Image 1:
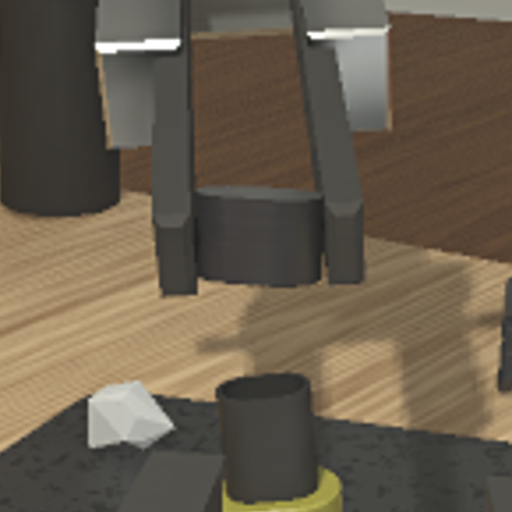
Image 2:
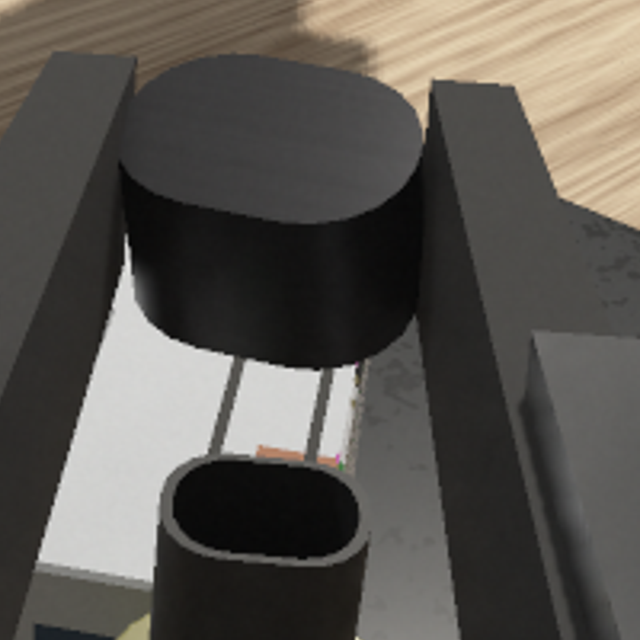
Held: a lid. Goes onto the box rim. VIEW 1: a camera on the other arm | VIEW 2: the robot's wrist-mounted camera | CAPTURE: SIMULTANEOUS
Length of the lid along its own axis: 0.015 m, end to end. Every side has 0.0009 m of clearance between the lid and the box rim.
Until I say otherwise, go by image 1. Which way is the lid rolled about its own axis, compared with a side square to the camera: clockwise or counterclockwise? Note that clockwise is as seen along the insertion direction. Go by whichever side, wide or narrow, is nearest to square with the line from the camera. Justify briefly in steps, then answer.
Across its bottom, its midline runs from (196, 273) to (320, 282)
Square to the camera, that would run from (194, 275) to (321, 279)
So it's rolled about 14° clockwise
Final answer: clockwise
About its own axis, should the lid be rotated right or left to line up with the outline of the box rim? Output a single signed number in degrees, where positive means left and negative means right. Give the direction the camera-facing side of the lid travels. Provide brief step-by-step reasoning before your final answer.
Across its bottom, its midline runs from (196, 273) to (320, 282)
Matched to the box rim, that would run from (194, 275) to (321, 279)
So it's rolled about 15° left
Final answer: -15
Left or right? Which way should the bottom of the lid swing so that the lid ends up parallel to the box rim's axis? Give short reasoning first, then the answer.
Bottom at (258, 277)
10 mm back along its center line: (259, 220)
If it were straight, that would be at (252, 222)
The difference has a component of 7.1 px right
At about 5.77 px/mm, that's 7.1 / 5.77 = 1.2 mm
Its back end leans asin(1.2 / 10) = 7° that way, so its bottom points left
Final answer: right
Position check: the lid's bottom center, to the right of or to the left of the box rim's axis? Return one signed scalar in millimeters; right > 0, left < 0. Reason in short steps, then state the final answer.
Bottom at (258, 277), box rim at (263, 386)
Gap along the axis ≈ 21.3 mm
Pushed straight on, it lands at (268, 389)
Its miss has a component of 5.3 px right
Scale that way ≈ 5.56 px/mm
Offset = 5.3 / 5.56 = 1.0 mm
Final answer: 1.0
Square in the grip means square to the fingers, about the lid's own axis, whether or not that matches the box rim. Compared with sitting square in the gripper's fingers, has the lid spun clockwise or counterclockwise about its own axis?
clockwise
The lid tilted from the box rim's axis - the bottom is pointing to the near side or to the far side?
near side
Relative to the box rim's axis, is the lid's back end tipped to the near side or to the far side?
far side
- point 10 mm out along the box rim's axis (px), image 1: (258, 334)
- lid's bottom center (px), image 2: (277, 280)
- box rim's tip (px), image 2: (266, 508)
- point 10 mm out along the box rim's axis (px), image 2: (276, 411)
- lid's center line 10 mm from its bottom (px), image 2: (271, 183)
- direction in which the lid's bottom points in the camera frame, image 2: [0.03, 0.83, 0.56]
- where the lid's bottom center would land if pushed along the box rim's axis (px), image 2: (255, 491)
